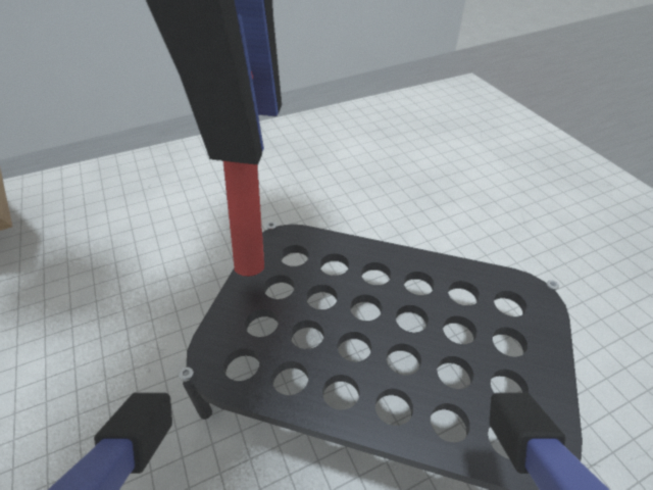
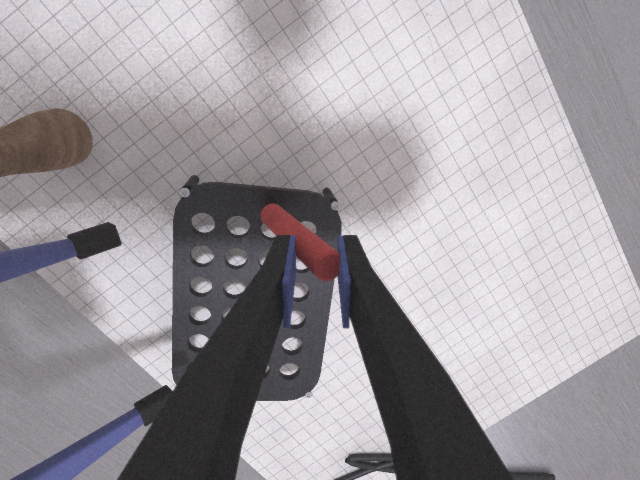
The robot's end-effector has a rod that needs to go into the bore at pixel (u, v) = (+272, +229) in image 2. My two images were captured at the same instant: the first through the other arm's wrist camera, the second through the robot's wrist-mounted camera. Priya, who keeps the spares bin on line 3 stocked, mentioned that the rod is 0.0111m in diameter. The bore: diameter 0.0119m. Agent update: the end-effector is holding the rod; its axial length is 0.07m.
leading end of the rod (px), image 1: (249, 269)
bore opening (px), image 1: (279, 286)
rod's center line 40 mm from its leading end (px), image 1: (240, 167)
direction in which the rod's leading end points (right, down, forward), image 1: [-0.03, 0.85, 0.52]
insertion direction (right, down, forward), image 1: [-0.01, 0.69, 0.72]
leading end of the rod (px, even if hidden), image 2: (271, 214)
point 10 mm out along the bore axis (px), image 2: (272, 236)
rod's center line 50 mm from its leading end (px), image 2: (308, 247)
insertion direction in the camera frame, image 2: [-0.13, -0.34, 0.93]
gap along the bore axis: 8 mm
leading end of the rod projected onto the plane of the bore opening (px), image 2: (271, 209)
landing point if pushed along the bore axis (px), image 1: (252, 283)

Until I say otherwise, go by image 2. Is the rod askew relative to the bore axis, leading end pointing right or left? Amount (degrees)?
left, 15 degrees

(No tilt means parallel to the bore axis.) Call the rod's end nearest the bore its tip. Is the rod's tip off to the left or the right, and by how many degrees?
The left, 15°

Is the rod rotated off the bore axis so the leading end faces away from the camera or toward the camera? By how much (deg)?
away, 1 degree

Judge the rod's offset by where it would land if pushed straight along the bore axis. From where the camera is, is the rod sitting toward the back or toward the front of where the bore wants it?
front

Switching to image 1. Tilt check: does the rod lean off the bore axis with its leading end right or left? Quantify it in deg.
left, 5 degrees
